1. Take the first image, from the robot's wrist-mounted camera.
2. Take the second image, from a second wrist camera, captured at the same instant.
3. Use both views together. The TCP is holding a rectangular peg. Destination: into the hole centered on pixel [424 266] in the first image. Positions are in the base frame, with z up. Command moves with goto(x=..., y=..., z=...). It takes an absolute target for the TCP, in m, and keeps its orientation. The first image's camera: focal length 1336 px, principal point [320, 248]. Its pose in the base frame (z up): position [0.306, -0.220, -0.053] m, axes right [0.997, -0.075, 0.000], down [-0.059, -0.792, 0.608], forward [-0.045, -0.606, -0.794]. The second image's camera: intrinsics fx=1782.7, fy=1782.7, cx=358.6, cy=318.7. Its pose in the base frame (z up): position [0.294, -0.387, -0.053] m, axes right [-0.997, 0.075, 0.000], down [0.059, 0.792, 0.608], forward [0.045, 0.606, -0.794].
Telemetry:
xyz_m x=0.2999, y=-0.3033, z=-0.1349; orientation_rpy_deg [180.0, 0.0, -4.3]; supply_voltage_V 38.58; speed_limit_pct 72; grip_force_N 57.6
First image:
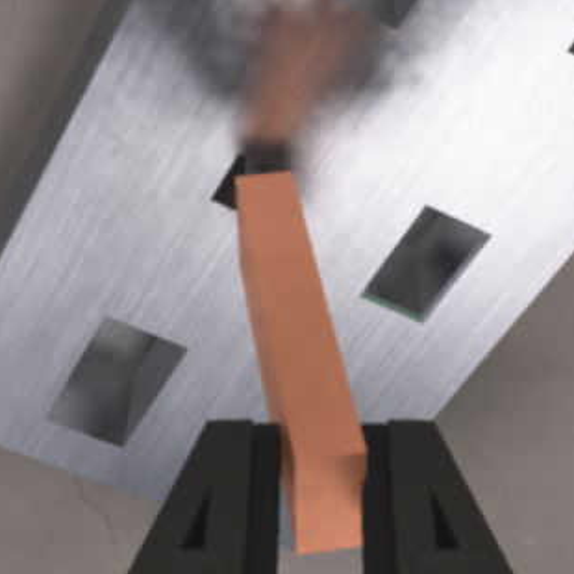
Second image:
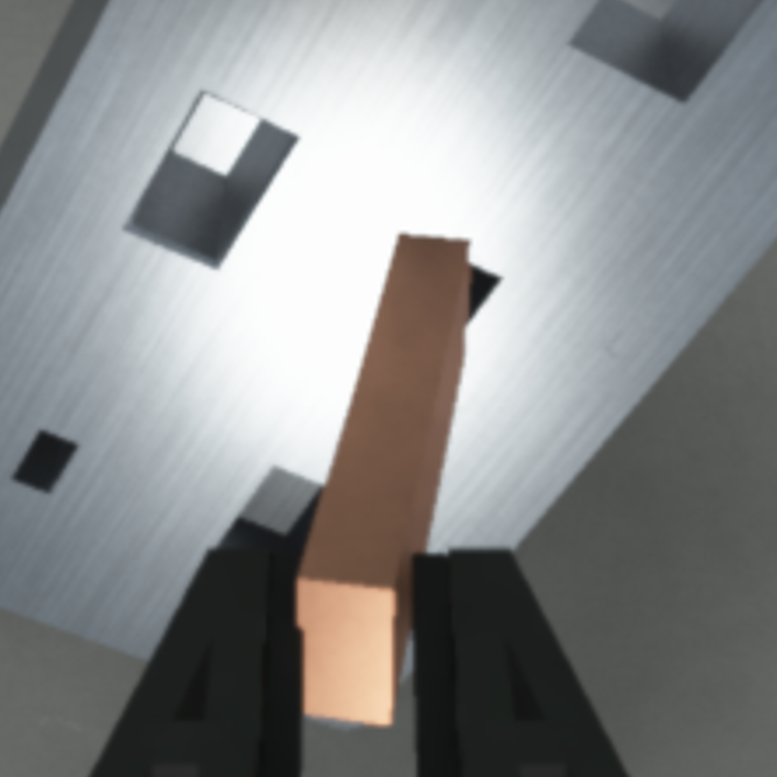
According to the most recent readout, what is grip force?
57.6 N

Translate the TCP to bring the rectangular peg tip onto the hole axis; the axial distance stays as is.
goto(x=0.3166, y=-0.3132, z=-0.1349)
